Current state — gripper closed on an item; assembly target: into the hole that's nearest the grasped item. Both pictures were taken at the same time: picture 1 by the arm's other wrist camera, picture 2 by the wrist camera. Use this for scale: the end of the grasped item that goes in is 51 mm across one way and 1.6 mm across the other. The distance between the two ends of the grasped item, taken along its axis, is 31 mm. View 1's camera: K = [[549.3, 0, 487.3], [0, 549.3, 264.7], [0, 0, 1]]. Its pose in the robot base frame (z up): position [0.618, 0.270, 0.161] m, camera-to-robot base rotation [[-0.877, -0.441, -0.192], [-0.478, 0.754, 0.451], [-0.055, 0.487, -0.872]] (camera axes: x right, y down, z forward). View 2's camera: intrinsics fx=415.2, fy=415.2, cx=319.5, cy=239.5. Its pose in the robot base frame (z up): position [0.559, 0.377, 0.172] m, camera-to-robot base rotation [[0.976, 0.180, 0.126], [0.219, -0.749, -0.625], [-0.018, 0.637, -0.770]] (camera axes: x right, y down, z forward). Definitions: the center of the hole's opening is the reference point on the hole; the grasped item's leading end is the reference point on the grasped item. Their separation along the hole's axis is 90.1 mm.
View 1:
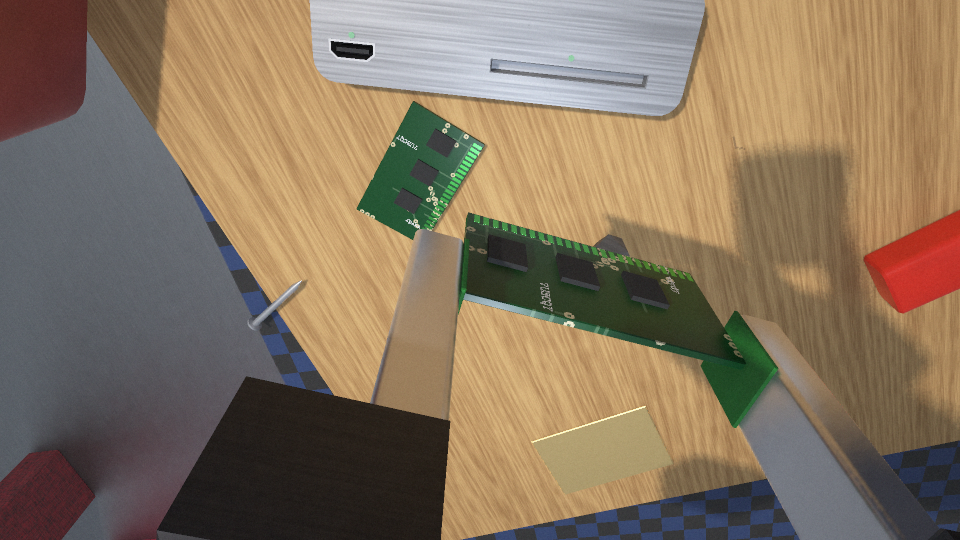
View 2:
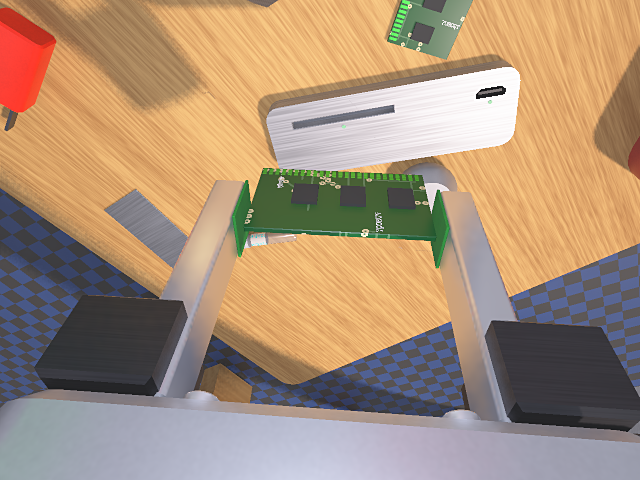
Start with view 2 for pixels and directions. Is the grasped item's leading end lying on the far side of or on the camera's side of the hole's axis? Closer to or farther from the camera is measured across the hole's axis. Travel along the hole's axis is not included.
Camera's side
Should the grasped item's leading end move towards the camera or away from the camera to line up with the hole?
Away
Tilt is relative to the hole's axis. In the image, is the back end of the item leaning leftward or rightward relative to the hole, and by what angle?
Leftward, 3°
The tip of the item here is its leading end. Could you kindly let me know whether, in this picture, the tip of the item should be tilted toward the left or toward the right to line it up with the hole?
The tip should be tilted toward the left.
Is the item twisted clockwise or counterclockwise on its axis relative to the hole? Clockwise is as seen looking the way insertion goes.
Clockwise
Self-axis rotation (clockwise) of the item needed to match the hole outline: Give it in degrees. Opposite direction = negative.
-11
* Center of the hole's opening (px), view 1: [568, 73]
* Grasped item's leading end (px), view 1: [580, 246]
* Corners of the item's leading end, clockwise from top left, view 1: [470, 212], [687, 272], [684, 278], [468, 219]
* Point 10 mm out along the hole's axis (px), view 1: [571, 79]
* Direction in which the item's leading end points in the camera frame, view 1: [0.01, -0.49, 0.87]
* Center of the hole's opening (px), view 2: [342, 117]
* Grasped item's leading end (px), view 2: [342, 173]
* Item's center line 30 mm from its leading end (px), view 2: [339, 231]
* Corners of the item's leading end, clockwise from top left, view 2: [265, 167], [420, 174], [419, 178], [265, 171]
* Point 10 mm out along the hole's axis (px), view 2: [342, 125]
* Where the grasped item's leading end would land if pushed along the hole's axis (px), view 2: [337, 78]
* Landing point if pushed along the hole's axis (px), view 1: [557, 131]
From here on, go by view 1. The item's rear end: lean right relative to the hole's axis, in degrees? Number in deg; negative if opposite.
3
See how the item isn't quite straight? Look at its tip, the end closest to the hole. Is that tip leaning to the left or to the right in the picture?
Left
